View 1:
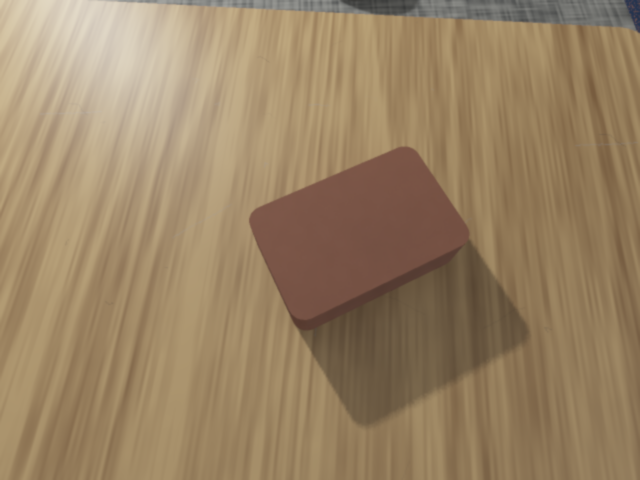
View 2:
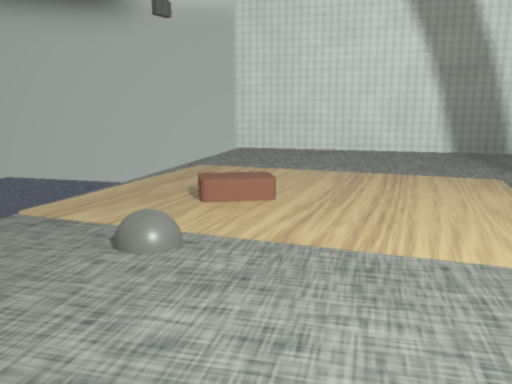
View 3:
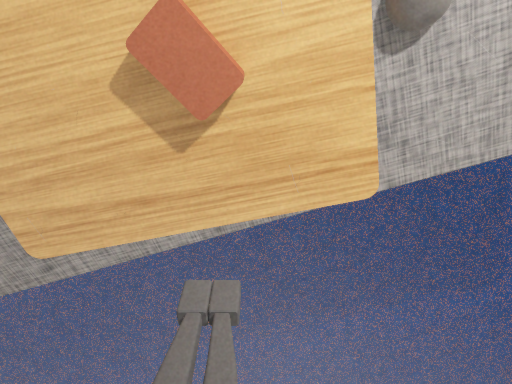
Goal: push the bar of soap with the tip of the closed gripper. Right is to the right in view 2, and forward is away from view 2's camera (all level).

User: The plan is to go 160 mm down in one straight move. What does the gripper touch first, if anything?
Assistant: Nothing
